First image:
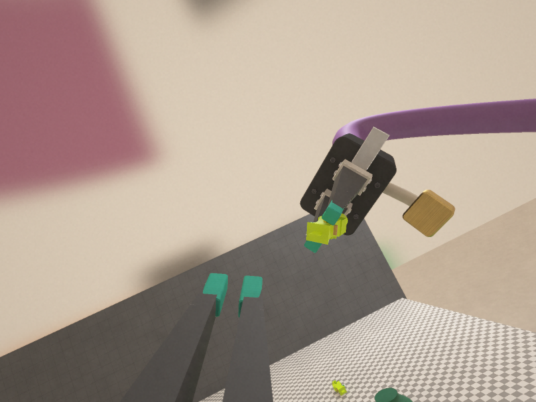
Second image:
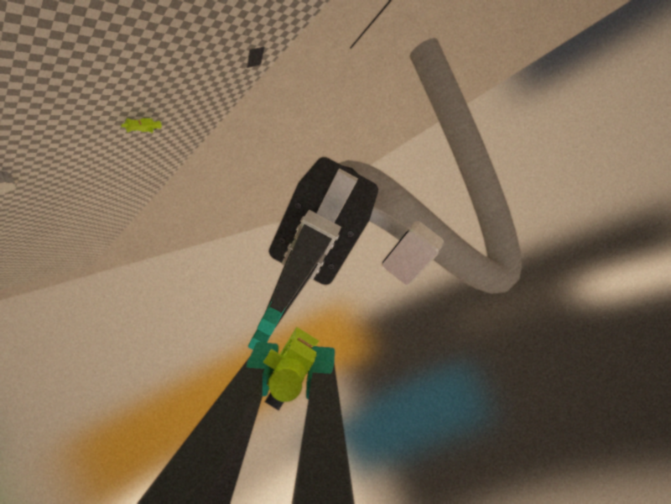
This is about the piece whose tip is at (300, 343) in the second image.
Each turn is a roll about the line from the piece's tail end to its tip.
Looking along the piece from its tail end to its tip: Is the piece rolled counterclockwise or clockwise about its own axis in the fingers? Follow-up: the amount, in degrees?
clockwise, 28°

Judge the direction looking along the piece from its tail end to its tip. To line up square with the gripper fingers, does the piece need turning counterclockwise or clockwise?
counterclockwise
